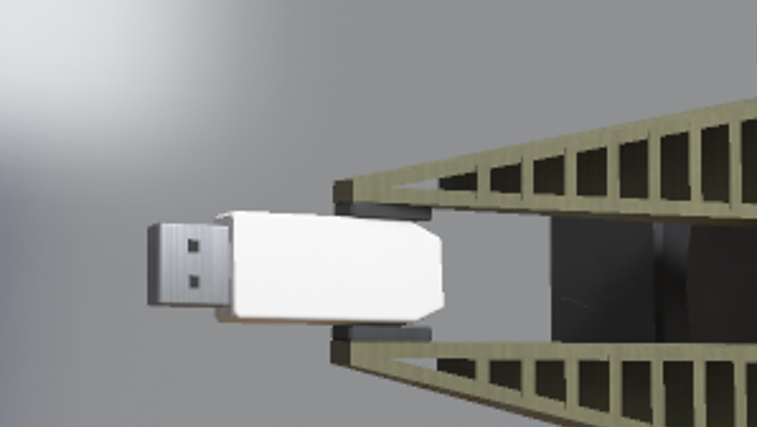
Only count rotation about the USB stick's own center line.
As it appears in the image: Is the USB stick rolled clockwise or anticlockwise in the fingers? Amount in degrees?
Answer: anticlockwise, 6°

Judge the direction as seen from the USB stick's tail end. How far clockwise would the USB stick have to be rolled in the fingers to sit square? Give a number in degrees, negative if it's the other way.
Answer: -6
